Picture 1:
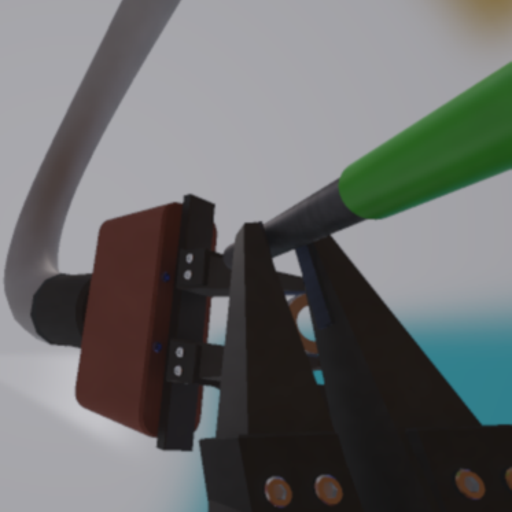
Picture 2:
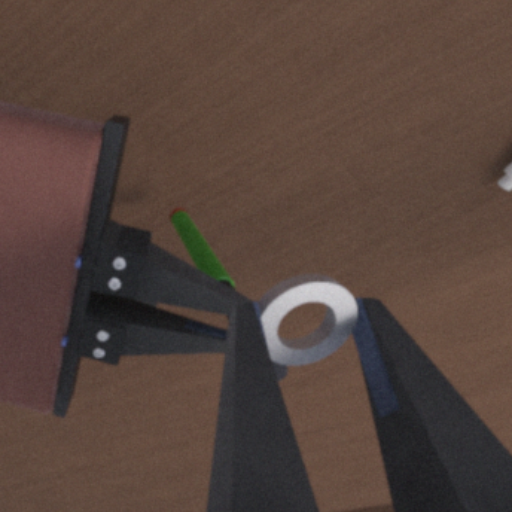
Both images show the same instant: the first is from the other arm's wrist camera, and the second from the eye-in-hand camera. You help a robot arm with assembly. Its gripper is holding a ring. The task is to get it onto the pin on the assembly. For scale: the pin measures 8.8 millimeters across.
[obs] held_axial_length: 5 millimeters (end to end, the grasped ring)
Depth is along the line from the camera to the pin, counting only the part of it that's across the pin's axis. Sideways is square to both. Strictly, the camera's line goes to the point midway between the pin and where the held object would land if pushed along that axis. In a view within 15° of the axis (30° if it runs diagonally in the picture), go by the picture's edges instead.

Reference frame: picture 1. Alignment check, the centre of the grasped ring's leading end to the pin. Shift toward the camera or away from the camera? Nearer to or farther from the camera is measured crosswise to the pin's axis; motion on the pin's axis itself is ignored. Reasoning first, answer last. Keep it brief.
Picture 1: leading end at (315, 323), pin at (237, 257)
Picture 2: leading end at (297, 316), pin at (274, 372)
Let g be the gap along the axis, d the offset away from picture 1's camera, and s the offset downward in picture 1
s ≈ 26.5 mm
In picture 1 it looks -11.7 mm out along the axis: 0.39 g - 0.89 d + 0.22 s = -11.7
In picture 2 it looks -9.0 mm out along the axis: 0.7 g - 0.41 d - 0.59 s = -9.0
Solving: g = 28.3 mm, d = 32.1 mm
=> toward
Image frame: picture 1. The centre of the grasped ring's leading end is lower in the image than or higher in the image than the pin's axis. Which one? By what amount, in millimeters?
lower, 26.5 mm
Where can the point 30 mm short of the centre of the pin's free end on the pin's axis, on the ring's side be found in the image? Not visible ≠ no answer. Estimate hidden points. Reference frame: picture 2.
(316, 440)
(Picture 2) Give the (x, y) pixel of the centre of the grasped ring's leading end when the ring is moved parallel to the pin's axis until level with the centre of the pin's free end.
(255, 265)
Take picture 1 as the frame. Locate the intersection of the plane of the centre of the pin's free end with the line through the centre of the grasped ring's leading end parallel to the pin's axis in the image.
(367, 320)
